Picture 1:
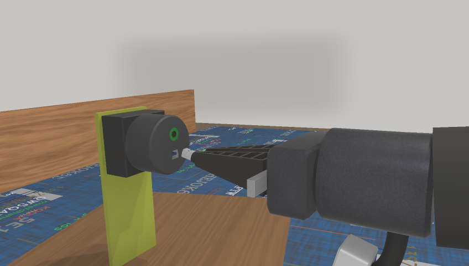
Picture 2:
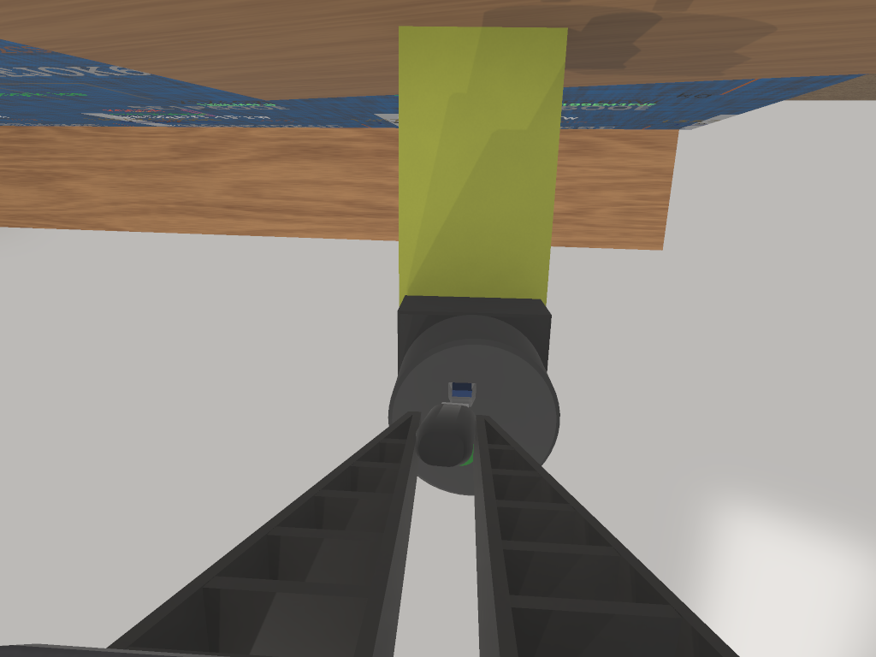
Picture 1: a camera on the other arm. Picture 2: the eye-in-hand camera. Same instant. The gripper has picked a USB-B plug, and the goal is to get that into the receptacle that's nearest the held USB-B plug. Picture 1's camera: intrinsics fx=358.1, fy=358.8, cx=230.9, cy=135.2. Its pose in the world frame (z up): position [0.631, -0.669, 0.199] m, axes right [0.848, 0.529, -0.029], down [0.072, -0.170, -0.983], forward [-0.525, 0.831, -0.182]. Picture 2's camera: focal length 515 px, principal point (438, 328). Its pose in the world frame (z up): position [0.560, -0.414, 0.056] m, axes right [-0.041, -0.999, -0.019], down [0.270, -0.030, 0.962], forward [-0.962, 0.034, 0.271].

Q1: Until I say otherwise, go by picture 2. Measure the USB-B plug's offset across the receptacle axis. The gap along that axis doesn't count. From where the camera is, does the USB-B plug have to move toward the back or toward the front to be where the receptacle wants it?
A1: front
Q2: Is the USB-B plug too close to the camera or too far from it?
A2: Too far
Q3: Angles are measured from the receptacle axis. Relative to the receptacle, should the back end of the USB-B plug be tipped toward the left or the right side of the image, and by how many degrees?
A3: Toward the right side, 4 degrees
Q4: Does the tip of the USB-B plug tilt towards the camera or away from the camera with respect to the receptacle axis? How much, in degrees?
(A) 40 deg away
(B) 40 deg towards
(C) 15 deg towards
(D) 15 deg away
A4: D
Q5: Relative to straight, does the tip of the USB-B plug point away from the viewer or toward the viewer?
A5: away
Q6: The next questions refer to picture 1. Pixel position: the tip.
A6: (184, 152)
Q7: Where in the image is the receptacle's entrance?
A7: (175, 154)
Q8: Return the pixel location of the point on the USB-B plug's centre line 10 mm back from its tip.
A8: (192, 155)
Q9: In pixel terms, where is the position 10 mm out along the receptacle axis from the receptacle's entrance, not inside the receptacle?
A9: (183, 155)
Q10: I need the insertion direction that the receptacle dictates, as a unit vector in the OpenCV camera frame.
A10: [-0.85, -0.07, 0.53]
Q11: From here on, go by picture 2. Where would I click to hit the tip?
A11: (454, 414)
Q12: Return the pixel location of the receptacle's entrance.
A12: (461, 394)
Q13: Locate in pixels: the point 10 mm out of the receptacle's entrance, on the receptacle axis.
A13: (462, 407)
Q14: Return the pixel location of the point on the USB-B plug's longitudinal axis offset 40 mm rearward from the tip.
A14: (442, 446)
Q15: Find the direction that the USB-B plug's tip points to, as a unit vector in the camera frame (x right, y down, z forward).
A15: [0.10, -0.01, 0.99]
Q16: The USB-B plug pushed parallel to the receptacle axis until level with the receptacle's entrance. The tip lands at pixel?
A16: (455, 402)
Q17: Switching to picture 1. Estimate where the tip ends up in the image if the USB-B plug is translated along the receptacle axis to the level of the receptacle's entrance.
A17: (176, 151)
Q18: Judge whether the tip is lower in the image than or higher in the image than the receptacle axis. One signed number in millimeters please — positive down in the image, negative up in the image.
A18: -3.1
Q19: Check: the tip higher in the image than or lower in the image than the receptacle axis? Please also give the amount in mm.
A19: higher, 3.1 mm
